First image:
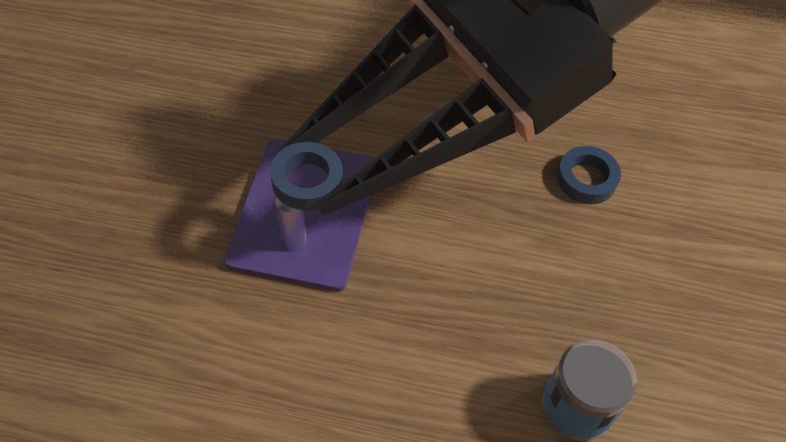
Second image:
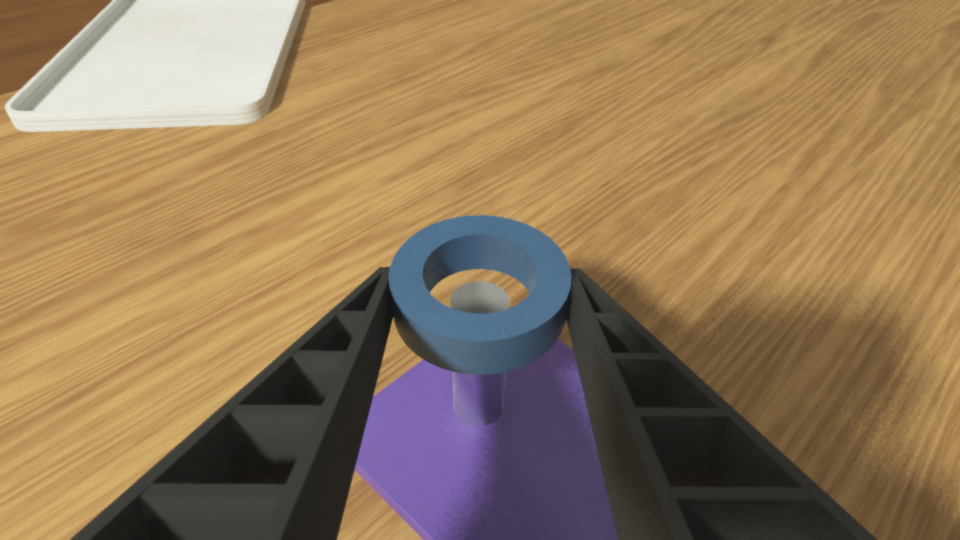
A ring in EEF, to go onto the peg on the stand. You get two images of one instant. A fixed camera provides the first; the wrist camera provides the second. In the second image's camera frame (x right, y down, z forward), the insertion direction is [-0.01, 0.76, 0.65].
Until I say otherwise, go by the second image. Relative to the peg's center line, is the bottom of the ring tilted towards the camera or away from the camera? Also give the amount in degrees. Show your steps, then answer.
If it were straight, the ring would be seen about 46° from end-on
It's seen about 44° from end-on
Its rear end leans 46 - 44 = 2° towards the camera, so its bottom points away from the camera
Answer: away, 2°
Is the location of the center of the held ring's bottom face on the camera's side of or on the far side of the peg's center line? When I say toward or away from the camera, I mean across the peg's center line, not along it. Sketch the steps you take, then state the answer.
The second image: bottom at (479, 306), peg at (479, 301)
The first image: bottom at (307, 181), peg at (289, 201)
Let g be the gap along the axis, d the offset away from the second image's camera, and s the offset to the right in the second image
s ≈ 0.1 mm
In the second image it looks -1.3 mm out along the axis: 0.72 g + 0.69 d = -1.3
In the first image it looks 12.1 mm across the axis (right is positive): -0.93 d - 0.37 s = 12.1
Solving: g = 10.7 mm, d = -13.1 mm
Answer: camera's side
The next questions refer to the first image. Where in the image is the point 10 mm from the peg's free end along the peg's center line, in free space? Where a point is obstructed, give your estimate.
(287, 191)
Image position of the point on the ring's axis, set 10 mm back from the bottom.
(306, 171)
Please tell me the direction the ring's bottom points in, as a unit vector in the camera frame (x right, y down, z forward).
[-0.06, 0.56, 0.83]
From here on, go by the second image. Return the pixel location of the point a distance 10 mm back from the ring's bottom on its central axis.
(480, 276)
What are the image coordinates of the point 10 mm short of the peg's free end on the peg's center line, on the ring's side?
(480, 273)
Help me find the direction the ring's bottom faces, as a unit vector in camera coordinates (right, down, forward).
[-0.01, 0.73, 0.68]
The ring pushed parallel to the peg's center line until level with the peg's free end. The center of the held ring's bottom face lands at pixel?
(479, 336)
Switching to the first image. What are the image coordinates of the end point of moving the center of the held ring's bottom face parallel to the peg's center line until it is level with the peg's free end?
(308, 192)
